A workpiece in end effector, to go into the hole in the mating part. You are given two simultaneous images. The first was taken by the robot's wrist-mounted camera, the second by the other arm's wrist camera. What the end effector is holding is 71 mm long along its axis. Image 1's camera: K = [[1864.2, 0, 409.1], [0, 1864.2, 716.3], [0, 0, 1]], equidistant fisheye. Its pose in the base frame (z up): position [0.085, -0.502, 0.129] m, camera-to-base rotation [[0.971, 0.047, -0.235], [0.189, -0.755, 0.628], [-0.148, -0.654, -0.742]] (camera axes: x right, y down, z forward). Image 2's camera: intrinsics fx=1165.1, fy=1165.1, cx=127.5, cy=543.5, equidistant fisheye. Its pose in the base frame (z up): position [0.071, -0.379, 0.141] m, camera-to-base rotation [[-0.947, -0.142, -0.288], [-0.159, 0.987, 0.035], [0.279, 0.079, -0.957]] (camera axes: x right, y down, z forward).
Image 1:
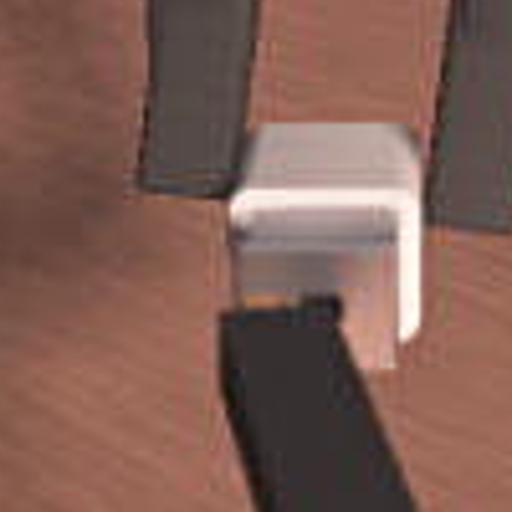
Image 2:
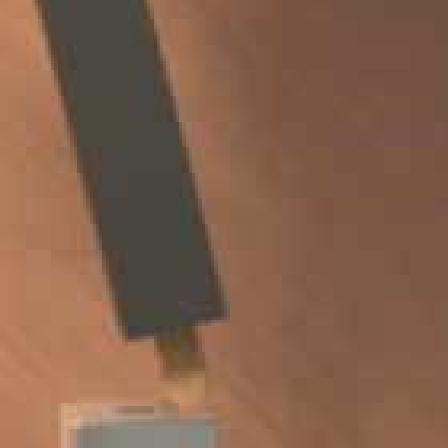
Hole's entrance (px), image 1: (319, 309)
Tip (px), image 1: (258, 299)
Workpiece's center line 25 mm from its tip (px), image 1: (319, 473)
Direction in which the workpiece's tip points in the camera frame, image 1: [-0.23, -0.66, 0.72]
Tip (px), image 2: (192, 406)
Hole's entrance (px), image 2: (136, 410)
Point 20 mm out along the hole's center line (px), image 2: (138, 183)
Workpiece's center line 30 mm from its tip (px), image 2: (109, 76)
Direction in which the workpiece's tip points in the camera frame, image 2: [0.24, 0.94, 0.22]
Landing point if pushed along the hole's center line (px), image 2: (192, 411)
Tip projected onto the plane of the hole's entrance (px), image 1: (258, 297)

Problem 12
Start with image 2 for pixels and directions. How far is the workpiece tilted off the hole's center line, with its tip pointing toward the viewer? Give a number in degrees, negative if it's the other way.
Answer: +1

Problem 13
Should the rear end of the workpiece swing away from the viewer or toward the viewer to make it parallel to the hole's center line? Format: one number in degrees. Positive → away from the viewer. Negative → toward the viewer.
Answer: -1

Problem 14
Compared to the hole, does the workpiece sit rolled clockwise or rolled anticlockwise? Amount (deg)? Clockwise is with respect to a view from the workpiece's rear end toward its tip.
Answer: Hard to tell from this view: probably between 21° clockwise and 8° anticlockwise. I'd look again from closer, or from another side.

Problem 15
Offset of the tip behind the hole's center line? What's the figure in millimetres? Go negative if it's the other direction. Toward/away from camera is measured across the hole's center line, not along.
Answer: -0.3

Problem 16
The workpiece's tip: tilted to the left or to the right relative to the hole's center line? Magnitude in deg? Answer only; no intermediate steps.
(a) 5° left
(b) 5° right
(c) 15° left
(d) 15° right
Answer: d

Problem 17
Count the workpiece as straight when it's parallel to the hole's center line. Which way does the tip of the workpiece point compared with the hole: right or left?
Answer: Right
